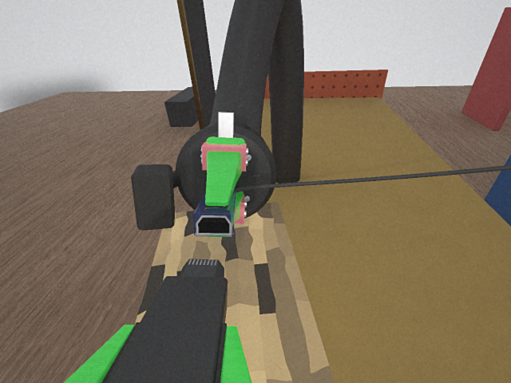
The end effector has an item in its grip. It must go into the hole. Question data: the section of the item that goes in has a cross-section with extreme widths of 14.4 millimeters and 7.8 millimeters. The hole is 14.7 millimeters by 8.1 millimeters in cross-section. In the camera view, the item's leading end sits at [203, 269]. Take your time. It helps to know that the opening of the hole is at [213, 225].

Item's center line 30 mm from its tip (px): [182, 338]
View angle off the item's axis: 32°
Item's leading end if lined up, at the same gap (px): [203, 264]
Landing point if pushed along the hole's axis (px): [214, 228]
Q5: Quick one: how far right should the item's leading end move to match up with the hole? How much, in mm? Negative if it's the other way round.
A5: -0.6
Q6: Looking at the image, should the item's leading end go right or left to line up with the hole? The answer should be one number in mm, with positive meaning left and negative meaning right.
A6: 0.6
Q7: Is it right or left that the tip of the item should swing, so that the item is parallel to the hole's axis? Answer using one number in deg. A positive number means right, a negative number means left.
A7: -2
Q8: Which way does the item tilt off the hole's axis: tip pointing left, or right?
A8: Right
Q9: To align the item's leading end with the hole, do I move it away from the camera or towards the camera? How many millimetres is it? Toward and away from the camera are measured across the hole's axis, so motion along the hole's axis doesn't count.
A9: Towards, 1.7 mm
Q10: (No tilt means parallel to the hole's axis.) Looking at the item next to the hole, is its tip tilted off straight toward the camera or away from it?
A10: Its tip is tilted off away from the camera.
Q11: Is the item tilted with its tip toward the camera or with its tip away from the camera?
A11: It's tilted 3° with its tip away from the camera.
